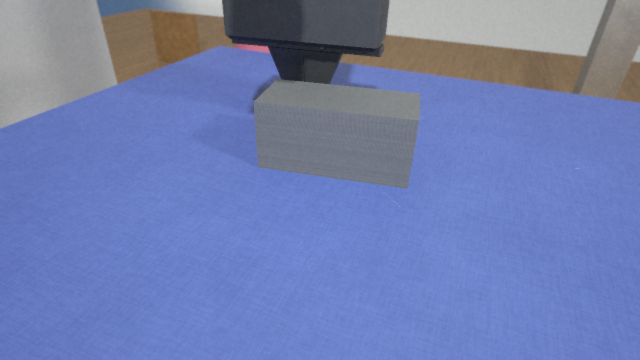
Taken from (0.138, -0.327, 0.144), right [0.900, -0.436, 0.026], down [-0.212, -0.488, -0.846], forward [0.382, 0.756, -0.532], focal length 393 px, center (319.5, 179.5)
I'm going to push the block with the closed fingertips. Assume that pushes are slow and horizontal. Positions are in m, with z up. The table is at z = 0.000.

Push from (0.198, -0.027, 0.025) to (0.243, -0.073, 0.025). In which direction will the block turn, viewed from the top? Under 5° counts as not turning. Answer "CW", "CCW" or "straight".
straight
